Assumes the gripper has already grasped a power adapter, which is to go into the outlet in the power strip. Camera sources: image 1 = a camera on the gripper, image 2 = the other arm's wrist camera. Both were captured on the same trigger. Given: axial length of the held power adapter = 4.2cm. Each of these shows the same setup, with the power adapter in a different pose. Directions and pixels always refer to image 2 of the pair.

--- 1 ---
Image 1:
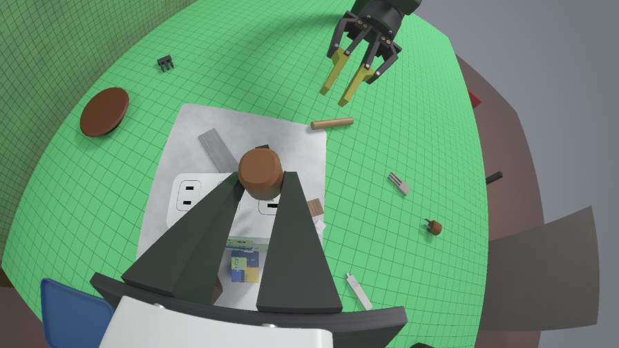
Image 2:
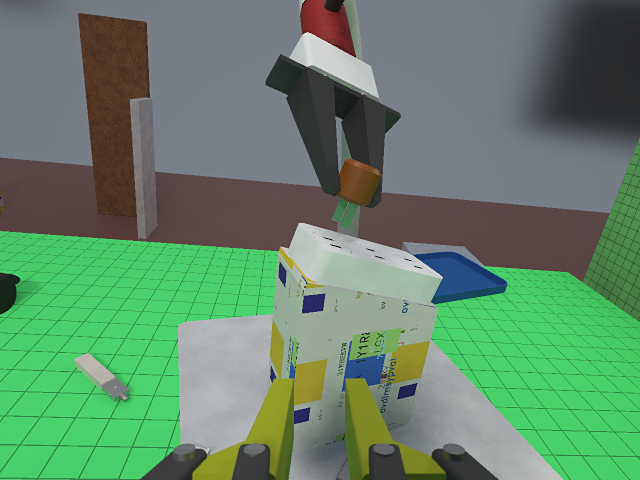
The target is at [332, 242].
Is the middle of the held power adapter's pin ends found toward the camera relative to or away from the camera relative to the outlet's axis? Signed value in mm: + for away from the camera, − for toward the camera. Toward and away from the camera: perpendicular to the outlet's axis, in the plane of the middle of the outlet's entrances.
0.0
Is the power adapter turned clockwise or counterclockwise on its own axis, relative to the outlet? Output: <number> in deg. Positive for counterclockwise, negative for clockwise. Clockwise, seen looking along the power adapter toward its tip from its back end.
0
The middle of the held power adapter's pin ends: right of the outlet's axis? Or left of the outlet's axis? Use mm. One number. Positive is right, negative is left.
0.0
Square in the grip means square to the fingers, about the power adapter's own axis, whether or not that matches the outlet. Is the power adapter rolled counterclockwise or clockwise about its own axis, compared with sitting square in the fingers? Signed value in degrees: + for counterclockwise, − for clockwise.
0
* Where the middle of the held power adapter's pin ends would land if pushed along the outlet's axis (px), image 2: [332, 242]
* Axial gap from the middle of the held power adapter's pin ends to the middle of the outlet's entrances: 13.0 mm

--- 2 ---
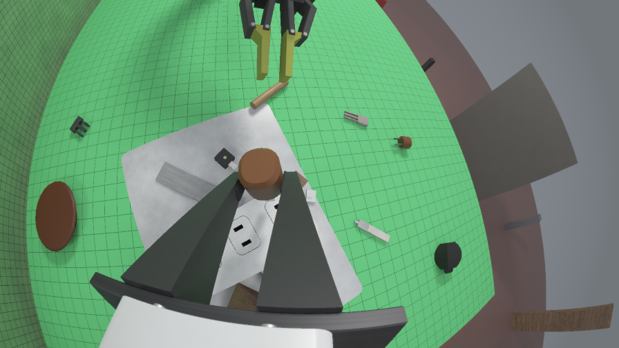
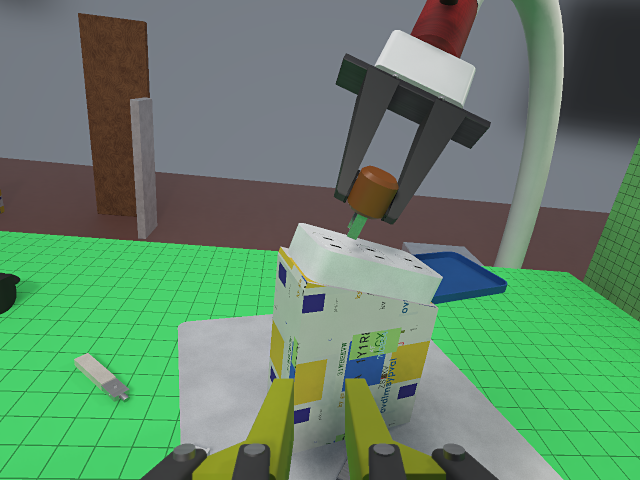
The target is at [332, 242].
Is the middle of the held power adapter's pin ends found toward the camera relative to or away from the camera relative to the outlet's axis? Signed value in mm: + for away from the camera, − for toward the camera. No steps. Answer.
-13.8
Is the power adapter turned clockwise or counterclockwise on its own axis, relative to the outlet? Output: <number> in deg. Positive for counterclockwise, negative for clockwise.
-25
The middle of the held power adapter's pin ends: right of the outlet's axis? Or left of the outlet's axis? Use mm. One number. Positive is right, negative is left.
9.2
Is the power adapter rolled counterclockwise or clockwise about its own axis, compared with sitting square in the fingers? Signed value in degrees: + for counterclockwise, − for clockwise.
6
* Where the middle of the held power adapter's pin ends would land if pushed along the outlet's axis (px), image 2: [343, 252]
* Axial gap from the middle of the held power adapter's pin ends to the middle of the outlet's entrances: 13.3 mm
